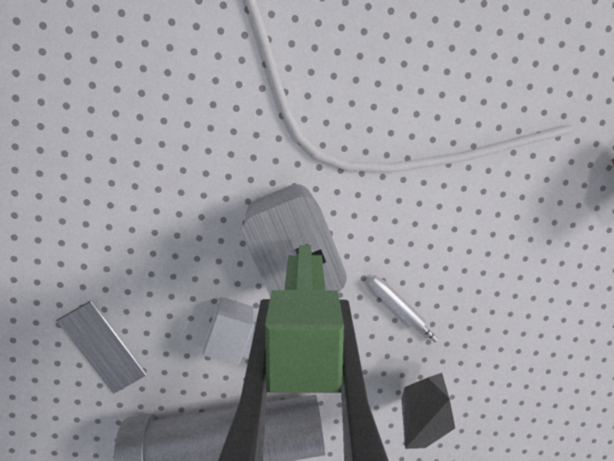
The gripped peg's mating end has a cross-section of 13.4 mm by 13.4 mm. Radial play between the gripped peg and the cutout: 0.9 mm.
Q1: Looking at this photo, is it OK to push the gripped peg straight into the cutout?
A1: Not yet. Swing the gripped peg's back end 6° right, pivoting on its tip. Roll it 22° counterclockwise, as seen from its back end. Move the gripped peg 1 mm right and 5 mm away from the camera. Then slide it straight in.
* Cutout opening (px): (307, 262)
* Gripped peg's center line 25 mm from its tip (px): (304, 284)
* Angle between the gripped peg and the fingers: 26°
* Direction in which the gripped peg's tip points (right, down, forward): [0.00, -0.26, 0.96]
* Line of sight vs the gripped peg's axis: 19°
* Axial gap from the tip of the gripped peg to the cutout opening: 12 mm
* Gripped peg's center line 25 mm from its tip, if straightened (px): (311, 282)
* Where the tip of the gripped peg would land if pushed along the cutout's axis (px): (302, 252)
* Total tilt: 6°
